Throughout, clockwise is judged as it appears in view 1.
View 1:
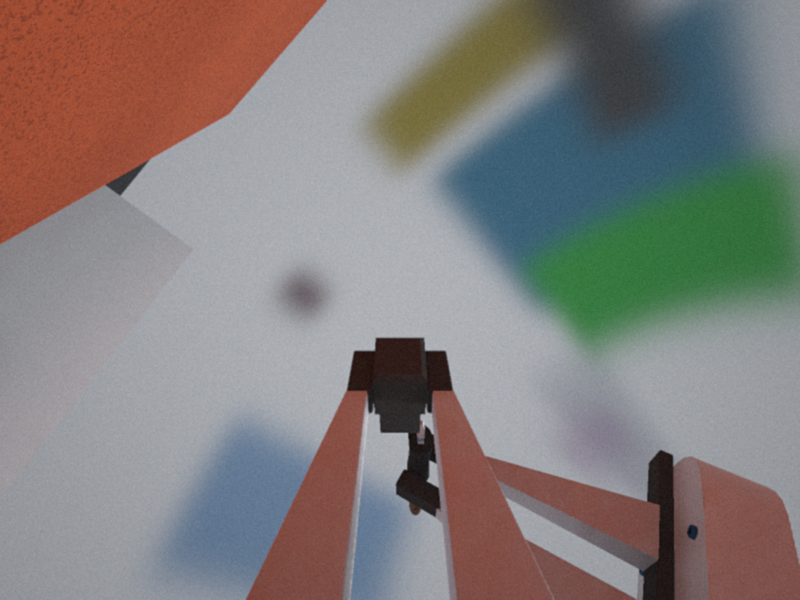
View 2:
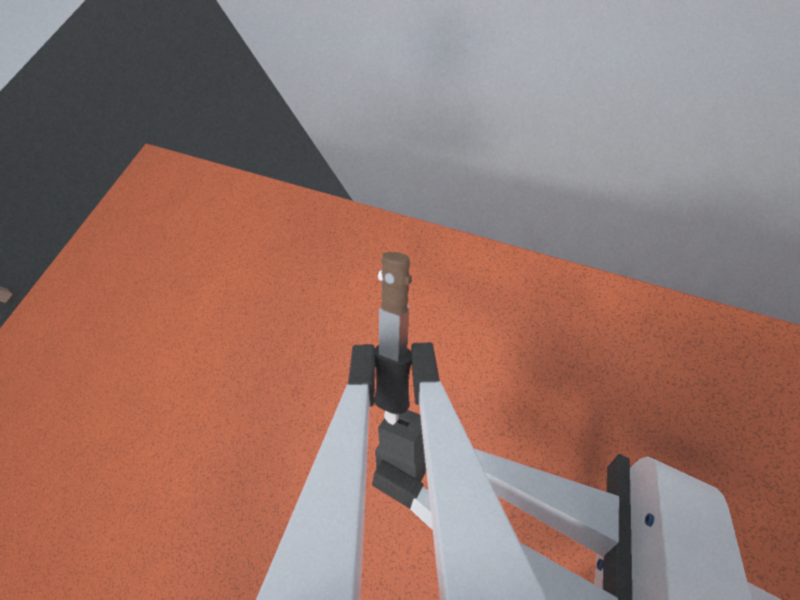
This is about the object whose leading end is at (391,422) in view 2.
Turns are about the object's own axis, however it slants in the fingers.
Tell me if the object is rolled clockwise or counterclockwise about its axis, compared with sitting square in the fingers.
Counterclockwise
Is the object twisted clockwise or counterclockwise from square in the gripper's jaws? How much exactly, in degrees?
31 degrees counterclockwise
